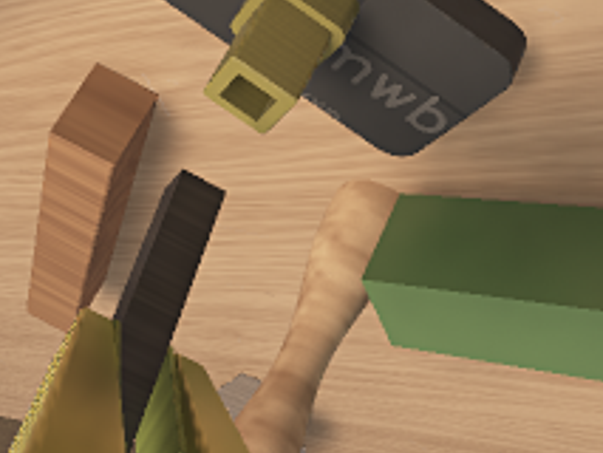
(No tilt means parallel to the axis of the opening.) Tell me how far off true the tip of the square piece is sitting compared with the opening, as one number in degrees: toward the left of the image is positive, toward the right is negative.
7.4°
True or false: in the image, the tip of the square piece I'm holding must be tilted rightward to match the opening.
True
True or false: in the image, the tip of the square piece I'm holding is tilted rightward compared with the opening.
False
